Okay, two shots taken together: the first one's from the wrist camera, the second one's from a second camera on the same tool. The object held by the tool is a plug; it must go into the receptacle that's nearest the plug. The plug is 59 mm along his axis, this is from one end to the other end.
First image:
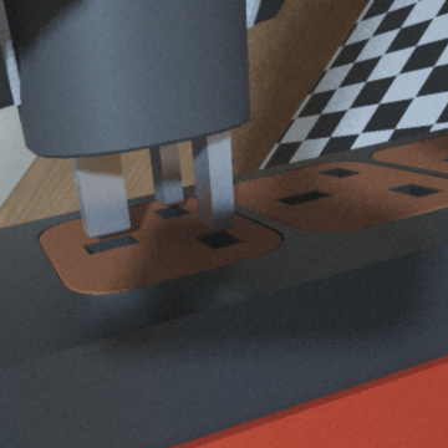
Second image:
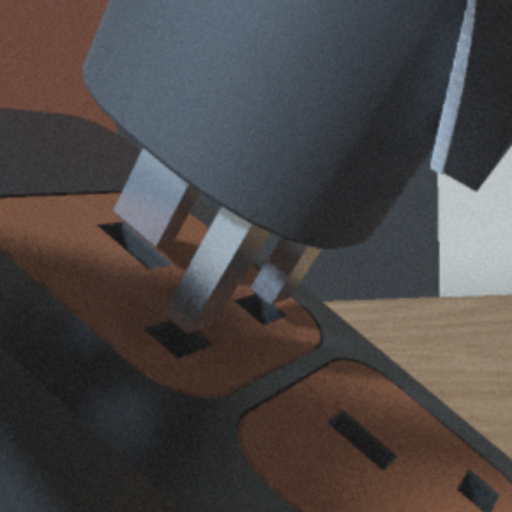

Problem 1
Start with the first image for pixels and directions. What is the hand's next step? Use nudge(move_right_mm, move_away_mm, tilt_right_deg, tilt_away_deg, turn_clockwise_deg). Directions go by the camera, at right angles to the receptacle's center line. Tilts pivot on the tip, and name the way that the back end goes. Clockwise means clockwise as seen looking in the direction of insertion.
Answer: nudge(0.2, -0.1, 0, 0, 0)
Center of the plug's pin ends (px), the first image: (145, 223)
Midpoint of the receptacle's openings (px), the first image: (147, 235)
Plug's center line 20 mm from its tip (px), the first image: (130, 114)
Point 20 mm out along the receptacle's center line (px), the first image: (133, 128)
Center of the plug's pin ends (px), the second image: (181, 264)
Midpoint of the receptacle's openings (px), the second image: (174, 278)
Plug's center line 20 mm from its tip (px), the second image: (251, 135)
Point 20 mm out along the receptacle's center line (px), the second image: (242, 152)
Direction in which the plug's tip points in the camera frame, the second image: [-0.53, 0.70, 0.47]
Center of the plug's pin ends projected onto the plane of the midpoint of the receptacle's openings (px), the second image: (174, 277)
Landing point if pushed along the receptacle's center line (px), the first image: (146, 235)
